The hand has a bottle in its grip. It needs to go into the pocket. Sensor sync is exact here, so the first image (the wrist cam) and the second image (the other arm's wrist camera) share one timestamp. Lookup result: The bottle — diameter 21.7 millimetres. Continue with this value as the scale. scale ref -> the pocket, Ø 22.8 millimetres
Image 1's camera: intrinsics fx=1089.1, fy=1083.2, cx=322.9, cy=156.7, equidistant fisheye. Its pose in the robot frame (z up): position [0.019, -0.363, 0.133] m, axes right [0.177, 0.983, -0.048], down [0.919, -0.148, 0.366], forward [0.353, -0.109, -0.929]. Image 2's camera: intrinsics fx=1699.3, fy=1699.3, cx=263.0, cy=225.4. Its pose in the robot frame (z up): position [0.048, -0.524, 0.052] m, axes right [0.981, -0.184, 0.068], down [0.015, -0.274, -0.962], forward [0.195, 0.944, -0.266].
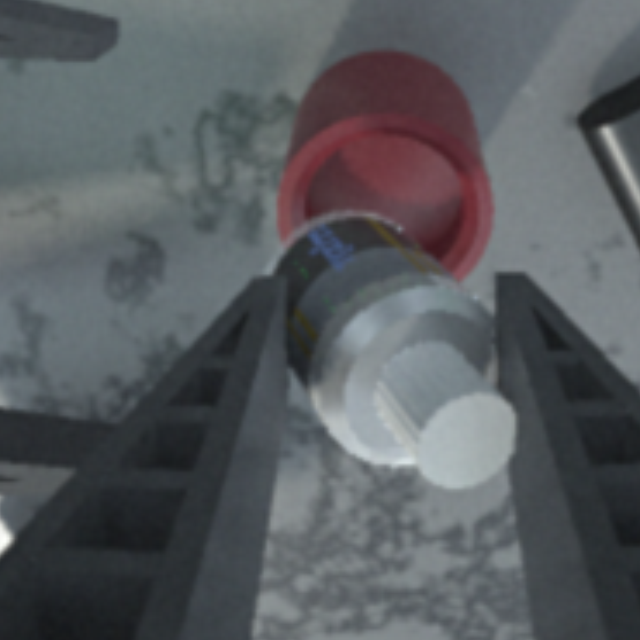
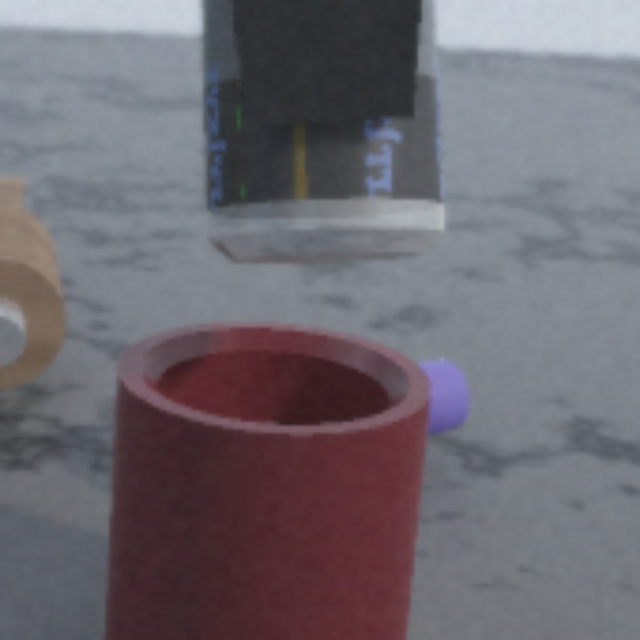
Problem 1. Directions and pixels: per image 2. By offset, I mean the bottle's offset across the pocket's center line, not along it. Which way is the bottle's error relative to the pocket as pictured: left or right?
Right
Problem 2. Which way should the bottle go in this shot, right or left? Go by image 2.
It should go left.
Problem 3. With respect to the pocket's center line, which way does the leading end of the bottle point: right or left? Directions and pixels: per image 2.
right
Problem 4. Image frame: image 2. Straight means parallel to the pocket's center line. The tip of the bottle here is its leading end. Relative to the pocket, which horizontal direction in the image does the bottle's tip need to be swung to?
Left
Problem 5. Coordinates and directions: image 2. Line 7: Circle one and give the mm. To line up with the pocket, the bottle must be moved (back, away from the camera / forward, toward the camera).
Back, away from the camera, 5.9 mm
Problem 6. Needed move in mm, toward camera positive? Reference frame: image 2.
-5.9 mm
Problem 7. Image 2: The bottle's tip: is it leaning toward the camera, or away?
toward
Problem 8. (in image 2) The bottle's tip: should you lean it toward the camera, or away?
away
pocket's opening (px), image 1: (385,216)
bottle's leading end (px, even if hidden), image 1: (337,284)
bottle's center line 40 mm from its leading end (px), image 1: (460,432)
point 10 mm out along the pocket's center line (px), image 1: (385,247)
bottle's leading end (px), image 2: (326,258)
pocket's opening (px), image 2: (274,372)
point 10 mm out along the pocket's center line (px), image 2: (282,274)
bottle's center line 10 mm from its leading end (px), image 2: (322,149)
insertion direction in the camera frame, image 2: [-0.07, 0.96, 0.27]
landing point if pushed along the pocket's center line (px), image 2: (315,398)
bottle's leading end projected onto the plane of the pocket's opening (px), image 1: (341,239)
